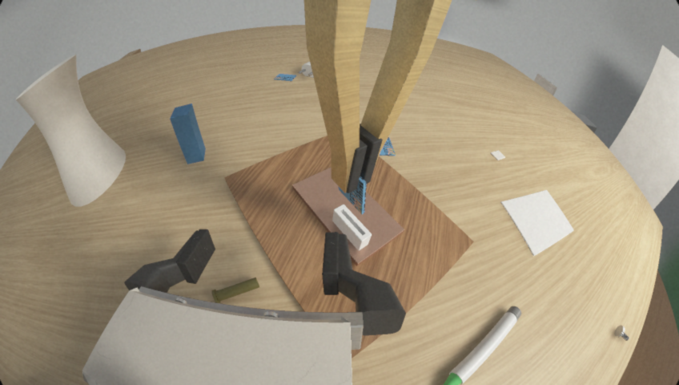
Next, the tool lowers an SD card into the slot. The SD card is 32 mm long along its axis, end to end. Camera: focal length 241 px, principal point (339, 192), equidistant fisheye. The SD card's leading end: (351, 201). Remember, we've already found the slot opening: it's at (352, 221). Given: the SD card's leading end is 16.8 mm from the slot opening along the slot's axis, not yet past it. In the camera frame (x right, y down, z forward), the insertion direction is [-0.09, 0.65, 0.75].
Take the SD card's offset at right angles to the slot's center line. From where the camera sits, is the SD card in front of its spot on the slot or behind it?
behind
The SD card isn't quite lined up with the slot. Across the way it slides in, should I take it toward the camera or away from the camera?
toward
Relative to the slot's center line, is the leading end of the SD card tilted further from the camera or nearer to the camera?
Further
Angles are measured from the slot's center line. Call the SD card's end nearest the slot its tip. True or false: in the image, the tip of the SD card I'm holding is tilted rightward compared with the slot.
True
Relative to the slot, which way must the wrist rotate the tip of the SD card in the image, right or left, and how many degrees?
Left, 7 degrees
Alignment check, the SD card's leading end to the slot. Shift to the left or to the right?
Right
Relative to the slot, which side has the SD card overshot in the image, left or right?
Left
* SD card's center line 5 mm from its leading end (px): (351, 196)
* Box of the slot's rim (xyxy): [339, 208, 365, 235]
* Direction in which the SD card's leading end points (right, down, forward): [0.05, 0.56, 0.83]
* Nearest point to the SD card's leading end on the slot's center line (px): (355, 206)
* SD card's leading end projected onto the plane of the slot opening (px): (348, 216)
